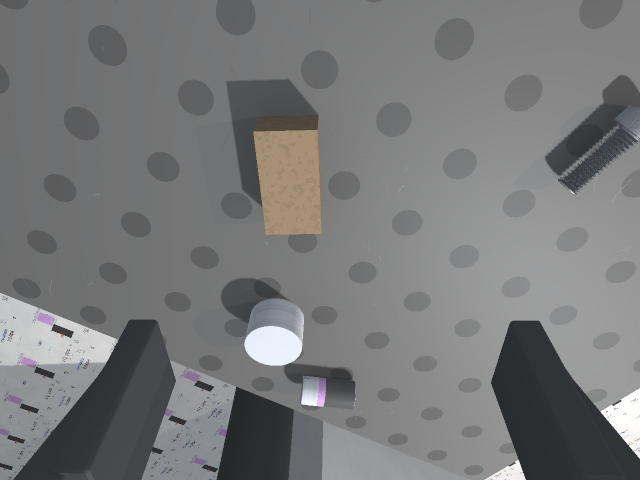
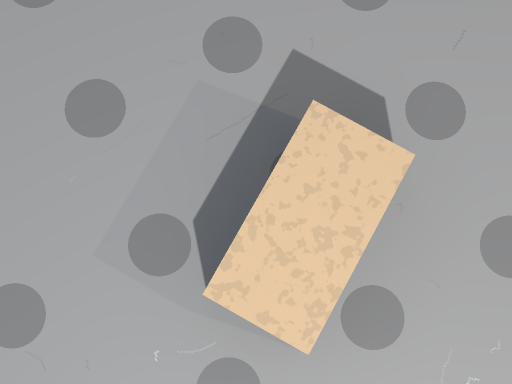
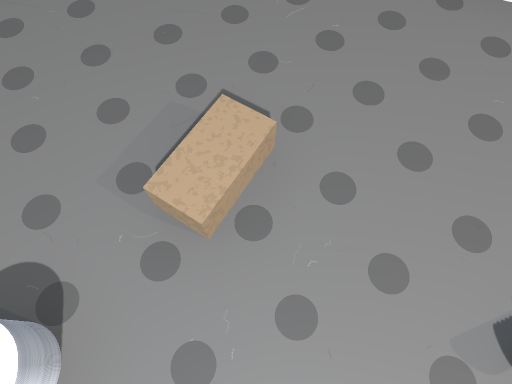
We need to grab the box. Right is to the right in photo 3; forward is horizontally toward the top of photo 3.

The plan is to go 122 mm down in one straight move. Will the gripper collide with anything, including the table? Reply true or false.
false
